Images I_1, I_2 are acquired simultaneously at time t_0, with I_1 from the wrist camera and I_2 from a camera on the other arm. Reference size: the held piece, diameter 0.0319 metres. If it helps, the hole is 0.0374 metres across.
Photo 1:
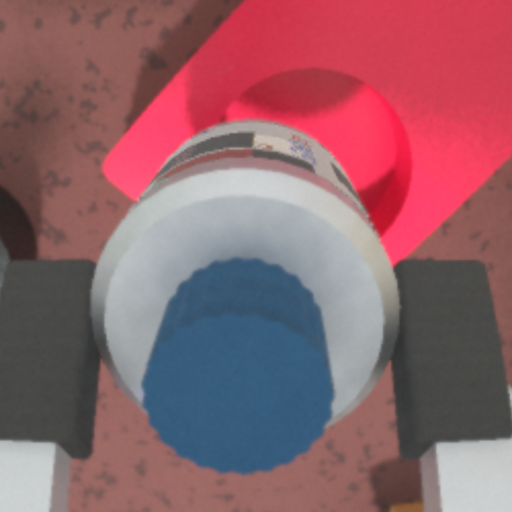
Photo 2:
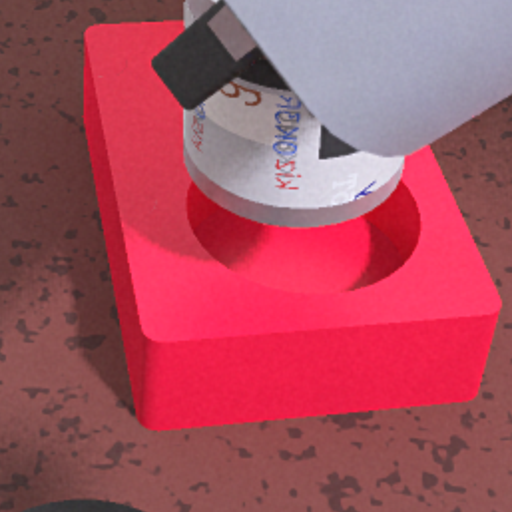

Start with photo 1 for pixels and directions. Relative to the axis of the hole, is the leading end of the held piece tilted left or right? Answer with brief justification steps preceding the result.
Leading end at (252, 220)
30 mm back along its center line: (245, 303)
If it were straight, that would be at (255, 310)
The difference has a component of 8.2 px left
At about 9.17 px/mm, that's 8.2 / 9.17 = 0.9 mm
Its rear end leans asin(0.9 / 30) = 2° that way, so its leading end points right
Final answer: right
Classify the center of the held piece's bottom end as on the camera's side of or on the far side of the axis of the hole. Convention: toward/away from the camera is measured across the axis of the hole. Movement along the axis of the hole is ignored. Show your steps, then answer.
Photo 1: leading end at (252, 220), hole at (311, 171)
Photo 2: leading end at (292, 162), hole at (303, 209)
Let g be the gap along the axis, d the offset away from photo 1's camera, and s the offset to the right in photo 1
s ≈ -11.1 mm
In photo 1 it looks 3.6 mm out along the axis: 0.27 g + 0.95 d + 0.17 s = 3.6
In photo 2 it looks 6.6 mm out along the axis: 0.75 g - 0.19 d + 0.63 s = 6.6
Solving: g = 18.3 mm, d = 0.6 mm
Final answer: far side
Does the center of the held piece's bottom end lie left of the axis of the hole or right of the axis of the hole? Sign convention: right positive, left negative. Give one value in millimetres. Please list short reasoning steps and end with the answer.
Leading end at (252, 220), hole at (311, 171)
Gap along the axis ≈ 18.2 mm
Pushed straight in, it lands at (251, 187)
Its miss has a component of 61.9 px left
Scale that way ≈ 5.57 px/mm
Offset = 61.9 / 5.57 = 11.1 mm
Final answer: -11.1
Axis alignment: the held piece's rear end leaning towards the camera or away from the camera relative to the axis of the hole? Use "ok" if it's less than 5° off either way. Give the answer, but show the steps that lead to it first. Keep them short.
Leading end at (252, 220)
30 mm back along its center line: (245, 303)
If it were straight, that would be at (255, 310)
The difference has a component of 9.1 px towards the camera
At about 8.24 px/mm, that's 9.1 / 8.24 = 1.1 mm
Its rear end leans asin(1.1 / 30) = 2° that way, so its leading end points away from the camera
Final answer: ok
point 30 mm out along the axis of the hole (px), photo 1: (333, 227)
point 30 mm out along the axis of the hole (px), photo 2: (325, 56)
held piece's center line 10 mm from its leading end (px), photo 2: (296, 108)
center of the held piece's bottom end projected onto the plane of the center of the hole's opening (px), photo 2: (280, 253)
